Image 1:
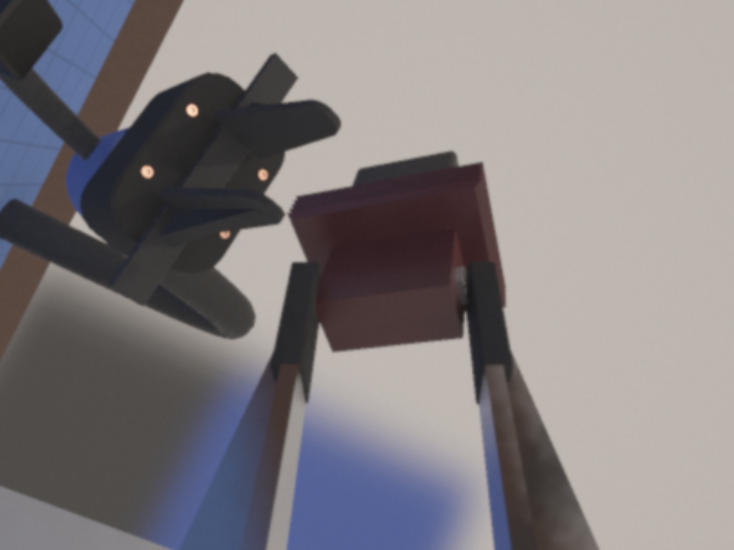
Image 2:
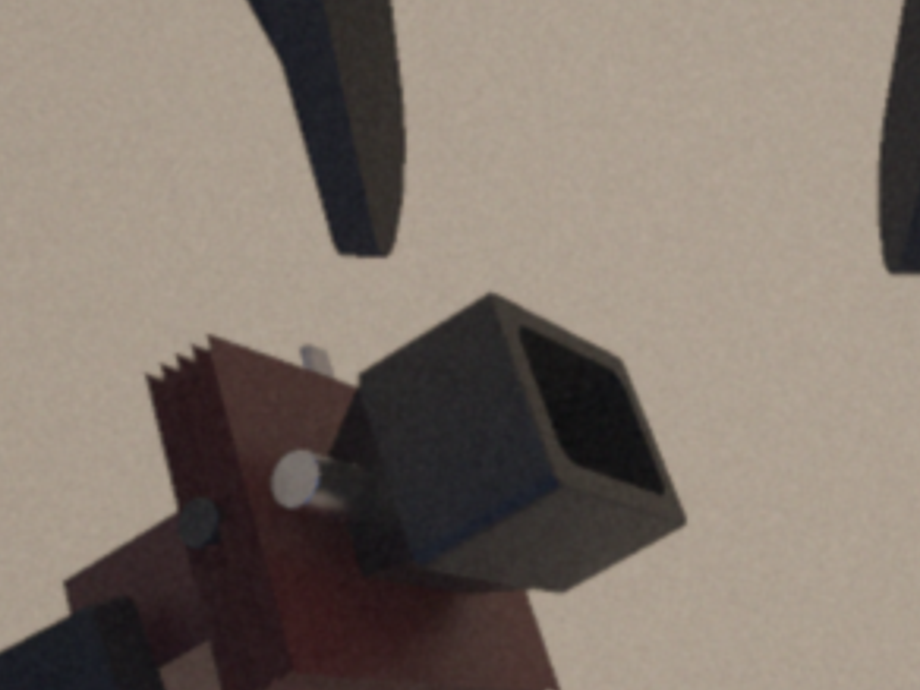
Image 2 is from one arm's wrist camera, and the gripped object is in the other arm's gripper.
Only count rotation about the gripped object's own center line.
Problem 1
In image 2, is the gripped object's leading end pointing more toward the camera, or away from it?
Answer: toward
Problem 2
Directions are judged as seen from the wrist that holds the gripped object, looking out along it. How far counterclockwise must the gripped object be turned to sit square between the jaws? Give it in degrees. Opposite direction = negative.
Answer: -15
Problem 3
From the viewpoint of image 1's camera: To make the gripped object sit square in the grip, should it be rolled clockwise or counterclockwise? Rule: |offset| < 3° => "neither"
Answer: clockwise
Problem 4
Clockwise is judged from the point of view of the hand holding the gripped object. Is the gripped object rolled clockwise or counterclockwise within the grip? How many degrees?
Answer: 15° counterclockwise
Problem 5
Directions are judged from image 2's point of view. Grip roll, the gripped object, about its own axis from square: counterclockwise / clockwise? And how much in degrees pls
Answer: 15° clockwise
